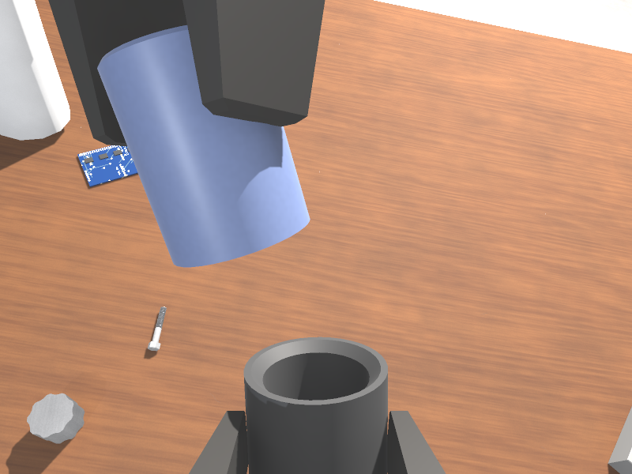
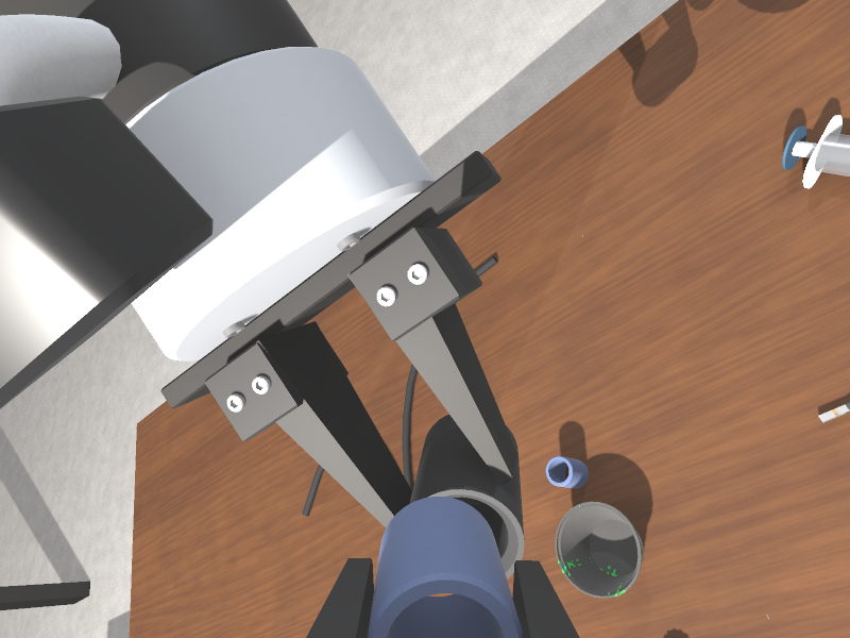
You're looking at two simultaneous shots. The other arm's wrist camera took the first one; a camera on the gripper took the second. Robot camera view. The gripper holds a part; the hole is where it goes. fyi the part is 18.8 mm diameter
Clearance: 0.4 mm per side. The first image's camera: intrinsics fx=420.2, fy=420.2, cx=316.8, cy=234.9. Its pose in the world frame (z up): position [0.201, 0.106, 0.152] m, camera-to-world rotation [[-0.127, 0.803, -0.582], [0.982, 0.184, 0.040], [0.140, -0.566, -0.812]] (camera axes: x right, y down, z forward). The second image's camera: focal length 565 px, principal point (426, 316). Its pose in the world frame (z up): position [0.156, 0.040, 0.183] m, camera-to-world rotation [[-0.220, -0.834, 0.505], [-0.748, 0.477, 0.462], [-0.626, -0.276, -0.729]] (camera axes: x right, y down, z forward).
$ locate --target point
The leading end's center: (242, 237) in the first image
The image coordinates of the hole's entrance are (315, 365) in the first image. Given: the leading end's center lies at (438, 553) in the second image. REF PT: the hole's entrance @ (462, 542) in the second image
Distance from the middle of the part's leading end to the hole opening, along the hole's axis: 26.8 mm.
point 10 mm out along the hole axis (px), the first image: (314, 313)
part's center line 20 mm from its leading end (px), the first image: (191, 84)
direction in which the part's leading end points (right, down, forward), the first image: [0.27, 0.93, 0.26]
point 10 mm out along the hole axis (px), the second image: (459, 576)
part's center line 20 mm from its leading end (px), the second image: (443, 629)
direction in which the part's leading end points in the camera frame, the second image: [-0.01, -0.06, 1.00]
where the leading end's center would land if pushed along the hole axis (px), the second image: (451, 463)
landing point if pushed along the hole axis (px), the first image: (251, 421)
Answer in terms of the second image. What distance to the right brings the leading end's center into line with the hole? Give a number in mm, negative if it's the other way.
4.2
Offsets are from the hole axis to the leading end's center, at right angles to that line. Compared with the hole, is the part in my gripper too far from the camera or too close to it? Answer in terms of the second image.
It's too close to the camera.
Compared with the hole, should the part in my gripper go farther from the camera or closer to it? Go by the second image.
It should go farther from the camera.
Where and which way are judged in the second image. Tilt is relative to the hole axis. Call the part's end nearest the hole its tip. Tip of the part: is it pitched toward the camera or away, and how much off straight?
Away, 14.4°
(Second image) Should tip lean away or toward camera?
toward
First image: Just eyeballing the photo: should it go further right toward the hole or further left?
It should go further right.
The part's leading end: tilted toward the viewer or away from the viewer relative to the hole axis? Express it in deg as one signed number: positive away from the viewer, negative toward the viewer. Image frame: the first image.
5.4
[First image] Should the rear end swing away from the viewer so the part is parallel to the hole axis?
yes
